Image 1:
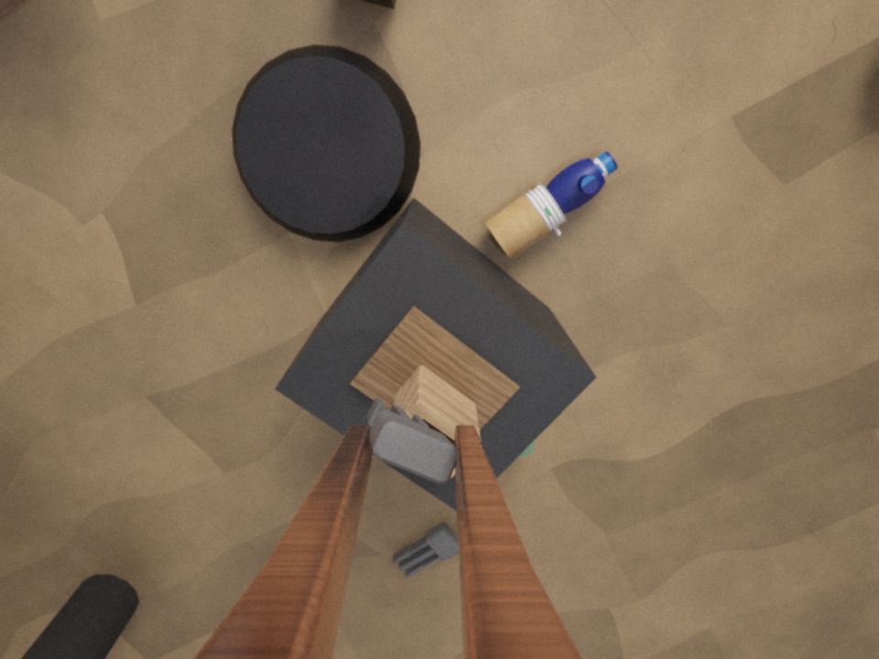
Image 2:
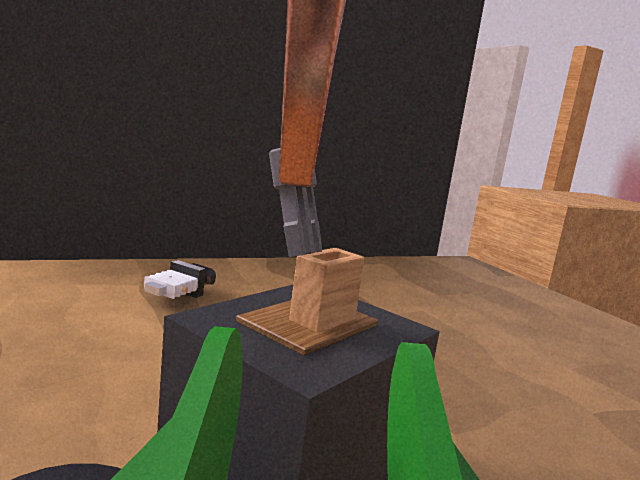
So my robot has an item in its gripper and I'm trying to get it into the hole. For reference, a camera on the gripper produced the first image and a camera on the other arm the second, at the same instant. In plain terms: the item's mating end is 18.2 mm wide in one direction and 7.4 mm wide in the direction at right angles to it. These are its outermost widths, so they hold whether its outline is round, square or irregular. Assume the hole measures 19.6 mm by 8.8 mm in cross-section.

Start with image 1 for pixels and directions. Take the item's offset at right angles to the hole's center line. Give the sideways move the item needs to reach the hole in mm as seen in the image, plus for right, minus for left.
+15 mm
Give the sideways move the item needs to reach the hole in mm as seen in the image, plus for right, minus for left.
+15 mm
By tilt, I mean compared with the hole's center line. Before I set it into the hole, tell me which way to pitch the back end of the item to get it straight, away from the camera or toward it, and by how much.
Away from the camera by 17°
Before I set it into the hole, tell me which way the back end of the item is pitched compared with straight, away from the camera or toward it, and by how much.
Toward the camera by 17°
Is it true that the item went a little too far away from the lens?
No
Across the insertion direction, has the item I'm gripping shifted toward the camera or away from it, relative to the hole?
It has shifted toward the camera.
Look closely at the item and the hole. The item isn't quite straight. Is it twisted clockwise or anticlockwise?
anticlockwise
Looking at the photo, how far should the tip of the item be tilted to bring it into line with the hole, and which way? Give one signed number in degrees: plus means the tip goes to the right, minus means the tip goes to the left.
12°
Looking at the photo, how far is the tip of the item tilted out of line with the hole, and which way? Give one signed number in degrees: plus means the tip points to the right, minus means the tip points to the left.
-12°
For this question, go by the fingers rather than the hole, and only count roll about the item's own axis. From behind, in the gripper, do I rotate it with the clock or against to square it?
against
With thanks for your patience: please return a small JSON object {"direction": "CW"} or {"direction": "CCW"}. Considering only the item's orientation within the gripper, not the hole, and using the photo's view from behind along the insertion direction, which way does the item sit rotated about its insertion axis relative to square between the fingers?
{"direction": "CW"}
